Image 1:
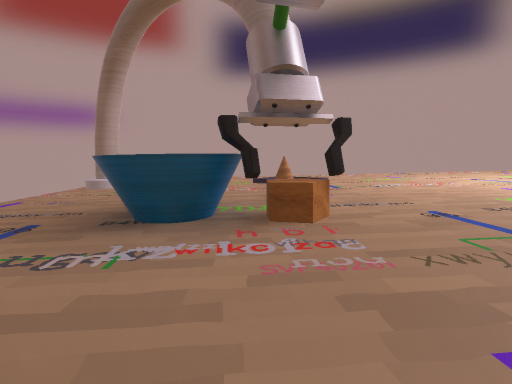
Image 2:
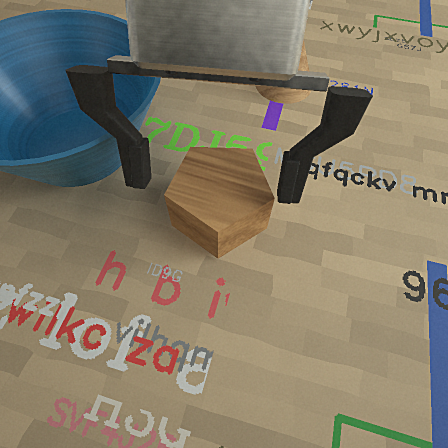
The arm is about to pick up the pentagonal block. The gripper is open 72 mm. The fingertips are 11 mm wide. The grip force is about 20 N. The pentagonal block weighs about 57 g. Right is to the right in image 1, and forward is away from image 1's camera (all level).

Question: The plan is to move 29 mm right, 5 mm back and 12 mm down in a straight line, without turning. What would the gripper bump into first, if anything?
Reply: The pentagonal block
